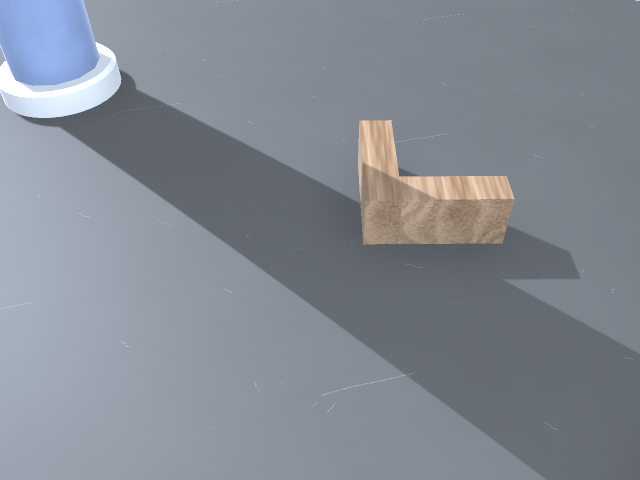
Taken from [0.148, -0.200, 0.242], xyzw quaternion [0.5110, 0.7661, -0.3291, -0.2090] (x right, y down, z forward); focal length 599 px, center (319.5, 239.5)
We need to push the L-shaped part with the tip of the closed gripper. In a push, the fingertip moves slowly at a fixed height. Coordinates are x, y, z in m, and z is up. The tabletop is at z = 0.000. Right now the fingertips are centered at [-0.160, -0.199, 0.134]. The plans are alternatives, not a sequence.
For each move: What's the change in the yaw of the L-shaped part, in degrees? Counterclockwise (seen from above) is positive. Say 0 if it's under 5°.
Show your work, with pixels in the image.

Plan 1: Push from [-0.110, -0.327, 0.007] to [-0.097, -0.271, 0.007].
Center of mass: [408, 192]
Path: [300, 190] to [380, 227]
Looking along the push, its line passes 0.025 m right of the center of mass.
Pushing on the right turns it counterclockwise.
Answer: 18

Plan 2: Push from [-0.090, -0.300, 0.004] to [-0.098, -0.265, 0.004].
Center of mass: [408, 192]
Path: [328, 224] to [389, 231]
Looking along the push, its line passes 0.022 m right of the center of mass.
Pushing on the right turns it counterclockwise.
Answer: 21

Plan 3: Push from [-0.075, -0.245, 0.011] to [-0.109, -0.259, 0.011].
Center of mass: [408, 192]
Path: [412, 259] to [406, 213]
Looking along the push, its line passes 0.002 m left of the center of mass.
That leaves almost no lever to turn it.
Answer: 0
